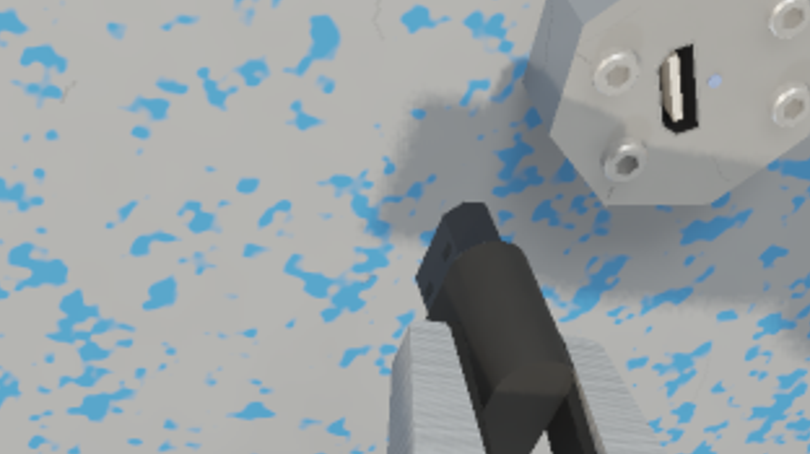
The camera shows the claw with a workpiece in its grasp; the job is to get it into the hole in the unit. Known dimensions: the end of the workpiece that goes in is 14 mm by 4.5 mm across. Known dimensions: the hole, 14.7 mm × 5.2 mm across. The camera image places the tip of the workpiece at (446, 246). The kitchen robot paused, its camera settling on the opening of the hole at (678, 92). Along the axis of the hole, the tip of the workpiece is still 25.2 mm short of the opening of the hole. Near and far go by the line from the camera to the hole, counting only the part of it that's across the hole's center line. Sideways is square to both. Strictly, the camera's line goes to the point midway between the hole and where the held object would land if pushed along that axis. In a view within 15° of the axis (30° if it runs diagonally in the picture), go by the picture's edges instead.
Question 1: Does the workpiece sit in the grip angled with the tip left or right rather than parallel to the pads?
Left
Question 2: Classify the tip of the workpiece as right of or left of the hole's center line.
Left
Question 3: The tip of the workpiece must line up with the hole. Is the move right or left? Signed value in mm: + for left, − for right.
-34
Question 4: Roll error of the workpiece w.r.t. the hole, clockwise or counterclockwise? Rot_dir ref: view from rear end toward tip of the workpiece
Clockwise
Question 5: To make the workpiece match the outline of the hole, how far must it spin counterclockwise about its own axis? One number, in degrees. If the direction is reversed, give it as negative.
+28.3
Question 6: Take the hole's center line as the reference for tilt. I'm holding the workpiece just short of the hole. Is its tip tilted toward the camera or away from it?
Toward the camera.
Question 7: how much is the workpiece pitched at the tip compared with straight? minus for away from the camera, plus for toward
+2.6°
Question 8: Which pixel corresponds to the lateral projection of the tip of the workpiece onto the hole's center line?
(754, 211)
